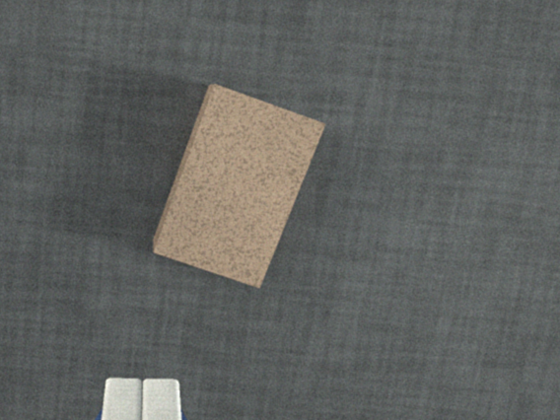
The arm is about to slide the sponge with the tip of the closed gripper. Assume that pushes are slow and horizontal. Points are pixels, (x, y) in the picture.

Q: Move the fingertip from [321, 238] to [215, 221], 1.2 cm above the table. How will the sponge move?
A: It slides, and turns clockwise by about 35° (seen from above).
